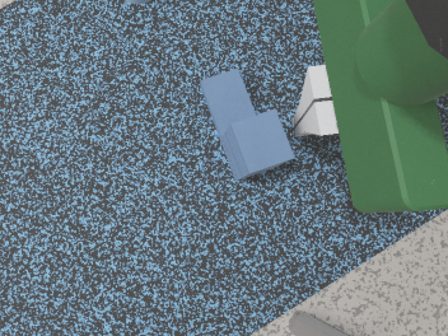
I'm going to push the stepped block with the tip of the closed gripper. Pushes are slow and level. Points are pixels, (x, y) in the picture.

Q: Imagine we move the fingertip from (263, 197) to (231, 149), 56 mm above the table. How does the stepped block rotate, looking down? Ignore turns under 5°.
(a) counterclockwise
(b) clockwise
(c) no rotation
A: b
